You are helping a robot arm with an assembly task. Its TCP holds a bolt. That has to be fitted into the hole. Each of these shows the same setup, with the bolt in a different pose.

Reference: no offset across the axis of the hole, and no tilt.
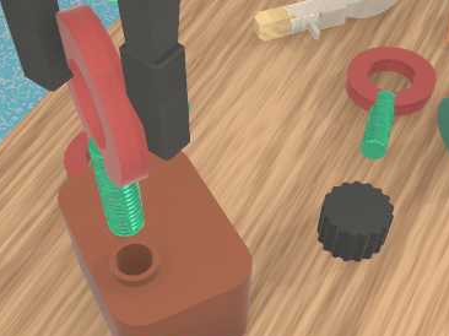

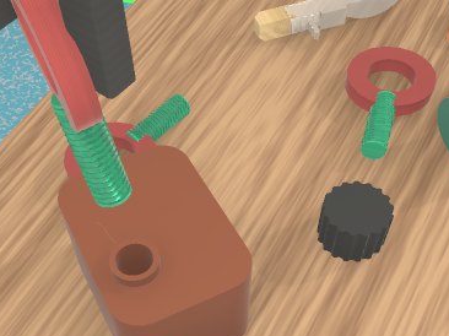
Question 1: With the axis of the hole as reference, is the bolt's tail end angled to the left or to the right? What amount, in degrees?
Left, 8°
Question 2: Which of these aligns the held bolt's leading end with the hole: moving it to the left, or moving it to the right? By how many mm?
Right, 2 mm
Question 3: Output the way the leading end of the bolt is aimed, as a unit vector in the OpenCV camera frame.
[0.23, 0.63, 0.74]

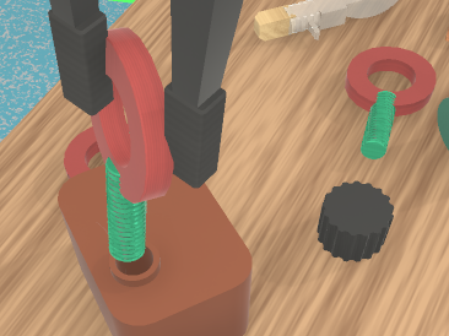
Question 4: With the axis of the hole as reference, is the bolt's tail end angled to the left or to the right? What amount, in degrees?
Right, 8°
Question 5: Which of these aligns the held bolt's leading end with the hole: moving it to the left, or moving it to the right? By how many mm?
Right, 1 mm
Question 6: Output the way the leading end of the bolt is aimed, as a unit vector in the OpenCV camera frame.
[-0.07, 0.63, 0.77]

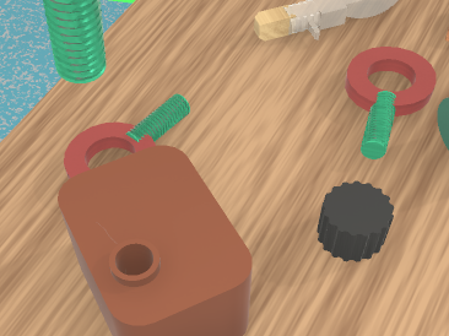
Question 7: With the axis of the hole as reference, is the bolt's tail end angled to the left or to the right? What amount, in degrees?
Right, 4°
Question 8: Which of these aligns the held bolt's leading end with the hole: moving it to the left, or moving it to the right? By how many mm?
Right, 2 mm
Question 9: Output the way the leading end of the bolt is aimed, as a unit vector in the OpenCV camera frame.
[-0.04, 0.47, 0.88]
